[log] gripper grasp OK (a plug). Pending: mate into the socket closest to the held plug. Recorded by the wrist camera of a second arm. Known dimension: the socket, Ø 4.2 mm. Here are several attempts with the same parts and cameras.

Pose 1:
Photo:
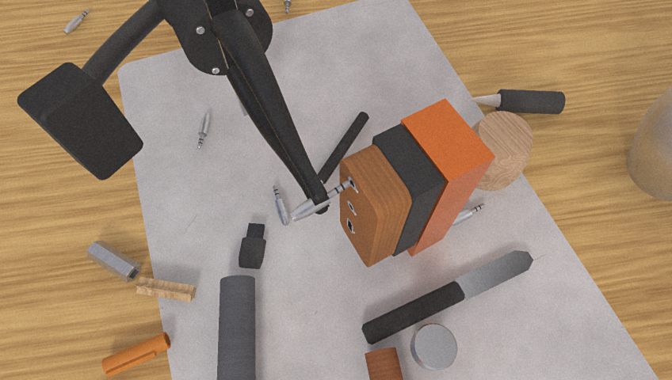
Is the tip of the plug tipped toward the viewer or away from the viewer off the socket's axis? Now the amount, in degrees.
4 deg toward
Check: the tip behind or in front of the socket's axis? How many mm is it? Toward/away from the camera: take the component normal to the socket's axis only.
0.7 mm behind
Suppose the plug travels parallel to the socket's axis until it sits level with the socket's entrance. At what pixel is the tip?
[351, 181]
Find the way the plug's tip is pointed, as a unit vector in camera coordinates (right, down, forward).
[0.85, -0.51, 0.16]
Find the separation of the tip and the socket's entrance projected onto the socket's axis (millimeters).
0.6

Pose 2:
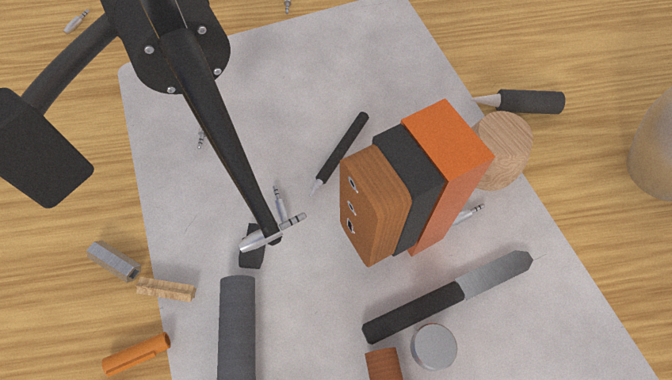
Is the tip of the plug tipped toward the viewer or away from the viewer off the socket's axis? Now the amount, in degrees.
0 deg
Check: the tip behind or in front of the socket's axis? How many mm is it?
4.2 mm in front
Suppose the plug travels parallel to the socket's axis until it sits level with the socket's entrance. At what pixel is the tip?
[357, 188]
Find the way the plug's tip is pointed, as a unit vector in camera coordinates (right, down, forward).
[0.87, -0.44, 0.22]
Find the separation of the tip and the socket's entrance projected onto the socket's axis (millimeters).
29.0

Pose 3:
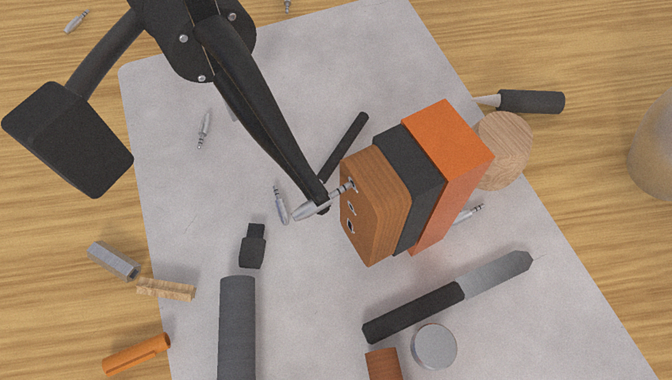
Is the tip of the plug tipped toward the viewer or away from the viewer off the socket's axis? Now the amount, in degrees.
1 deg away
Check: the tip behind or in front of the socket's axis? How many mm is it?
0.1 mm behind
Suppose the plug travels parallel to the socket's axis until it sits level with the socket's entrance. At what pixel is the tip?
[352, 183]
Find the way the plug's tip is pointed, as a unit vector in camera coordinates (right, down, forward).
[0.84, -0.49, 0.23]
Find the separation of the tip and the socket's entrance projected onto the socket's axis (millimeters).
0.2

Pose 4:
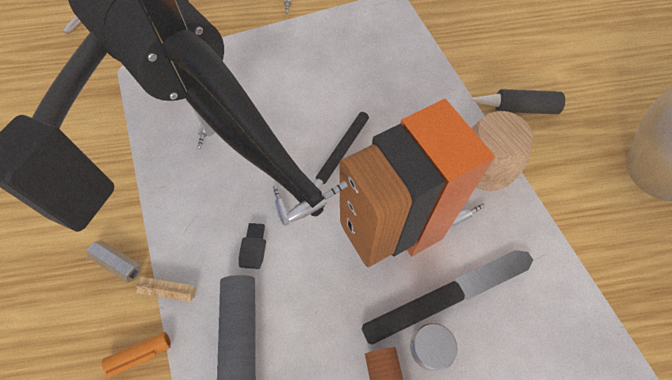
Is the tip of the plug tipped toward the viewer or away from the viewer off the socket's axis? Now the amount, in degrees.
8 deg toward
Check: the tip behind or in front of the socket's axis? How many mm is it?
0.2 mm behind
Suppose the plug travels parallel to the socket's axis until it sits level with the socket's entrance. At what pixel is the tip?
[351, 181]
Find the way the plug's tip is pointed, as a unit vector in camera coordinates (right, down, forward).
[0.85, -0.51, 0.08]
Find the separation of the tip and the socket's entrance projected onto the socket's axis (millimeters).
2.3

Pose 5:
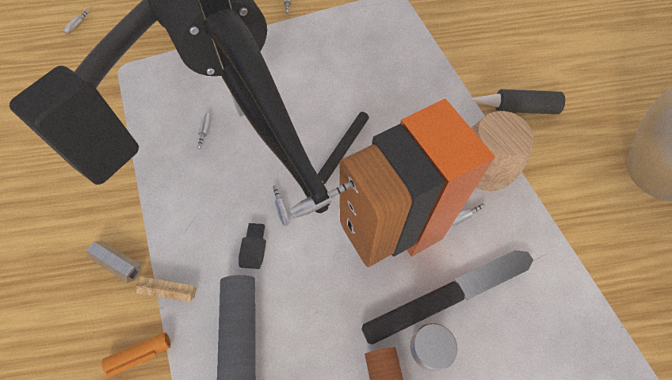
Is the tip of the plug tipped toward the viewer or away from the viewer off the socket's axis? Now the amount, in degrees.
0 deg
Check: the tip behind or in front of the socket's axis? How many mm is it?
0.0 mm
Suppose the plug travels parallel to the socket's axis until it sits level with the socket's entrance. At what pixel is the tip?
[352, 183]
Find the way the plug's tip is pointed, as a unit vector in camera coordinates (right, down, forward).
[0.87, -0.44, 0.22]
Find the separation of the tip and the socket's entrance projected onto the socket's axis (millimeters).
0.2

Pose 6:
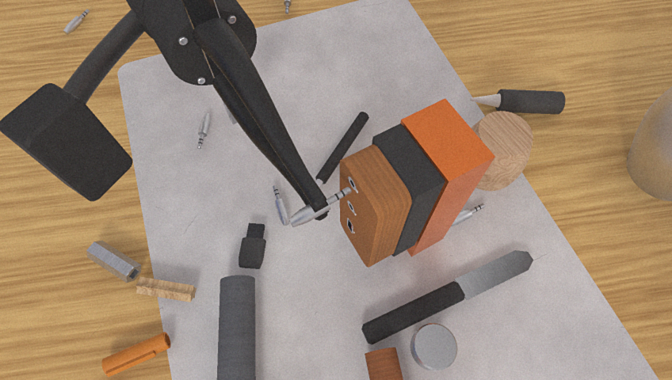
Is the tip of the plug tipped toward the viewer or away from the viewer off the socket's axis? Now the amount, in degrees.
0 deg
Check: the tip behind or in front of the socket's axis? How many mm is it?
0.8 mm in front
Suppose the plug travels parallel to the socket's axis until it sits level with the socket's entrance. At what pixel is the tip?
[354, 186]
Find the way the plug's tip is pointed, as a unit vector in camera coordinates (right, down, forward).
[0.85, -0.48, 0.23]
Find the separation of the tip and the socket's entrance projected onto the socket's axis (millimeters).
2.5

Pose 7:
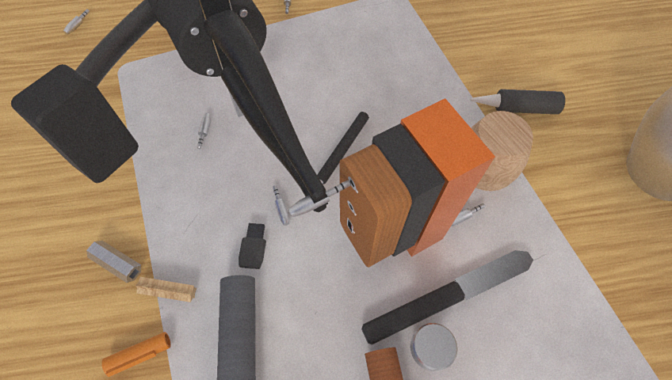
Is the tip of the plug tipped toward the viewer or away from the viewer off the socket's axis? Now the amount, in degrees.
1 deg toward
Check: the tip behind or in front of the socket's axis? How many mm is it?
2.8 mm behind
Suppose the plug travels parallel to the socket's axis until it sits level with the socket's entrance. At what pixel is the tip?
[350, 182]
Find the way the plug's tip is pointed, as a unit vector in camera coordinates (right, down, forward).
[0.87, -0.45, 0.20]
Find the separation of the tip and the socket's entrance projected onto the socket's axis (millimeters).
0.2

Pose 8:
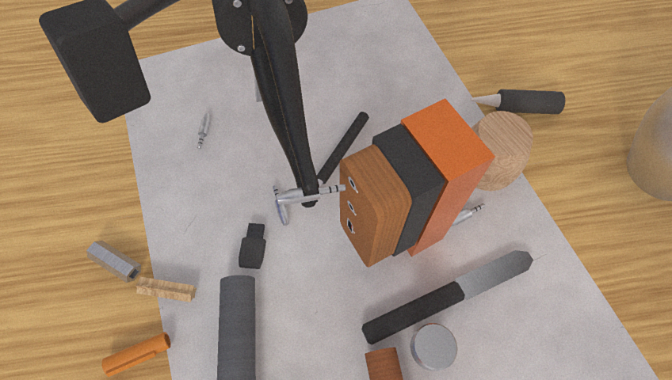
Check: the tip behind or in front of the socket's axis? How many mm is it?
1.8 mm in front
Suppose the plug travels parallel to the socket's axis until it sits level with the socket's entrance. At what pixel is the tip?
[353, 183]
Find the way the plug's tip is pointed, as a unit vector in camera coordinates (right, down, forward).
[0.96, -0.17, 0.24]
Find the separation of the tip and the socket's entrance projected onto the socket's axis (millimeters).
4.5
